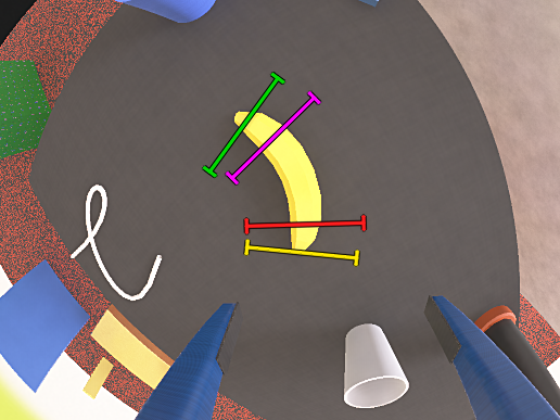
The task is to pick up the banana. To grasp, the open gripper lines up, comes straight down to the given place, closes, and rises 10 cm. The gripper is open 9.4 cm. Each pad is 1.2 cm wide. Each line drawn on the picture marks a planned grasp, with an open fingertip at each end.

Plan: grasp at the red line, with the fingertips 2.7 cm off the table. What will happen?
The fingers miss it, and close on air.
